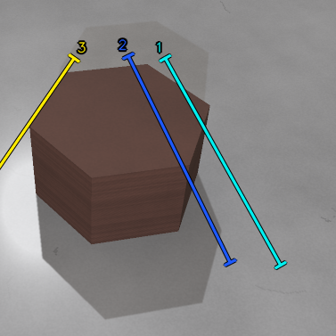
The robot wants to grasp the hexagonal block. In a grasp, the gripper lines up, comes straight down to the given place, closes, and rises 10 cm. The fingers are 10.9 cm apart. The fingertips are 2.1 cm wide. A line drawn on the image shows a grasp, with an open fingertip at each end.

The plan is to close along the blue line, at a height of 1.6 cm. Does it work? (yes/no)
yes
